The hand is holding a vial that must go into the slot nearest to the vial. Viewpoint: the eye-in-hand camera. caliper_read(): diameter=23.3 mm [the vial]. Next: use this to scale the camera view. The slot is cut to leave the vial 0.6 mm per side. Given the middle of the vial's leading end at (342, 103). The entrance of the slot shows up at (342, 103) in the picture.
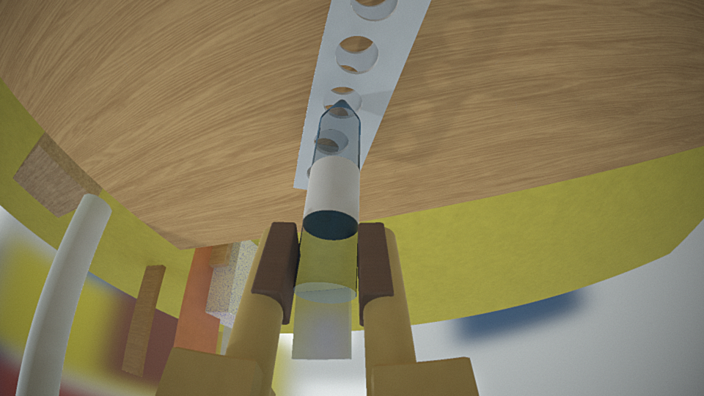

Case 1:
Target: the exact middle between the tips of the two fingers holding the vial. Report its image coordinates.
(328, 240)
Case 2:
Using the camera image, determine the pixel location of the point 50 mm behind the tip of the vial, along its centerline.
(336, 160)
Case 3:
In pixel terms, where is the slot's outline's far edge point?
(342, 118)
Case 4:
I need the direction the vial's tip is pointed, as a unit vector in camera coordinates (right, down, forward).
[0.04, -0.78, 0.62]
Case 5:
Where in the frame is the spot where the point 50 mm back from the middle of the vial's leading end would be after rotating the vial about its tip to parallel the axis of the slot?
(340, 160)
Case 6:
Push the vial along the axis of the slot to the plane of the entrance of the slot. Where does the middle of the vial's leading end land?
(342, 101)
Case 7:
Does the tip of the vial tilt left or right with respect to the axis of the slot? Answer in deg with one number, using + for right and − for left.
2
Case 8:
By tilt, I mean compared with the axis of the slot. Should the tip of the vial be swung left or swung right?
It should be swung left.
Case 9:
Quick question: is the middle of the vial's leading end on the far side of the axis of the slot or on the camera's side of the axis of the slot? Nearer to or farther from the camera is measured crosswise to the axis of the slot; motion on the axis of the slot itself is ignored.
camera's side
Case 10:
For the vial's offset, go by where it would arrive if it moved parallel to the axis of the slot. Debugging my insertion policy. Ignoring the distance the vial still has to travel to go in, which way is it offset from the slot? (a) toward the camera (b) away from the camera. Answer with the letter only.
a
